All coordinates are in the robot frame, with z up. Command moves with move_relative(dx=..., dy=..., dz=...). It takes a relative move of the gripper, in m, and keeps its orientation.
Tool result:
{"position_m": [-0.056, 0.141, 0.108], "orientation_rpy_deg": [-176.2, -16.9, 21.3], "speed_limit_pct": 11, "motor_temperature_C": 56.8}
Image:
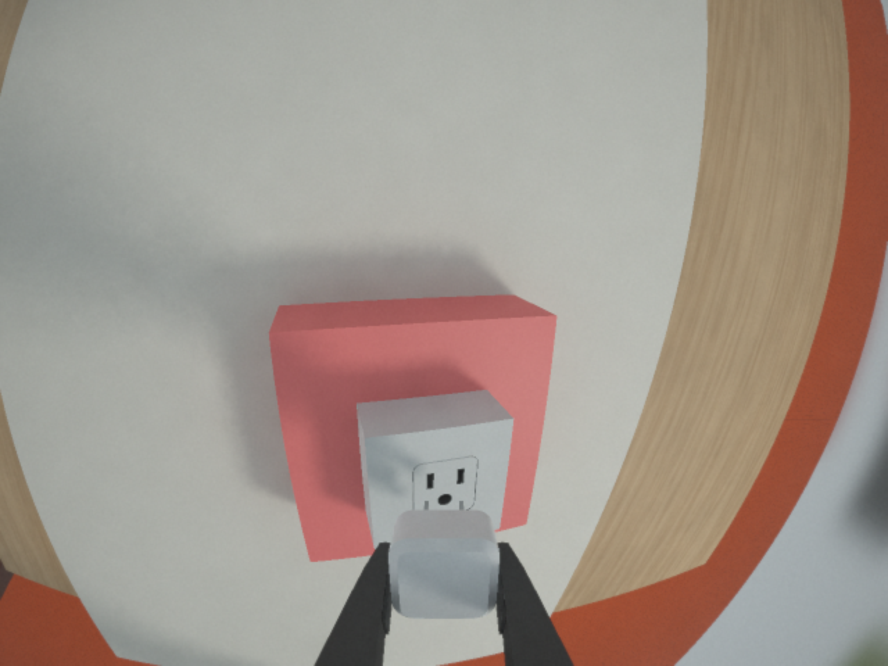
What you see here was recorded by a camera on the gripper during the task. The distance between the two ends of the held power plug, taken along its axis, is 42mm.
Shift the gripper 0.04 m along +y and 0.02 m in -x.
move_relative(dx=-0.020, dy=0.040, dz=0.000)
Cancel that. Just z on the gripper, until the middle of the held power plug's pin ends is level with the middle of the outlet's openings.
move_relative(dx=0.000, dy=0.000, dz=-0.015)
